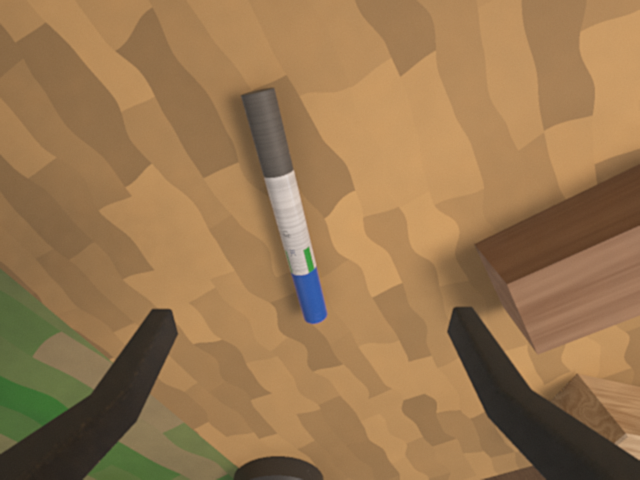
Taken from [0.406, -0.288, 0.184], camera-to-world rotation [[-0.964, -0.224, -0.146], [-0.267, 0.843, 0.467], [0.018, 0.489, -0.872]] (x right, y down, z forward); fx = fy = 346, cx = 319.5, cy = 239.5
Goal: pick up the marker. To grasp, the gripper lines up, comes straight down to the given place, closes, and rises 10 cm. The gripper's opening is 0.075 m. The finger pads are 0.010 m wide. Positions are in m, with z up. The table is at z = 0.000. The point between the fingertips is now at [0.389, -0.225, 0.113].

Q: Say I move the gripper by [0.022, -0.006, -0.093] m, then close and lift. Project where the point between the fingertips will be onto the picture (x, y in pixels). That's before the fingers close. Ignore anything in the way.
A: [272, 171]

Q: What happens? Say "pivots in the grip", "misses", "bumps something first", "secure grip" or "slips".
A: misses

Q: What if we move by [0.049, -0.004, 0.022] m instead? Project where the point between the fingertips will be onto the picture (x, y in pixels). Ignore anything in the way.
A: [76, 337]

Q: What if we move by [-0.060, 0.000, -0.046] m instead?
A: [453, 271]
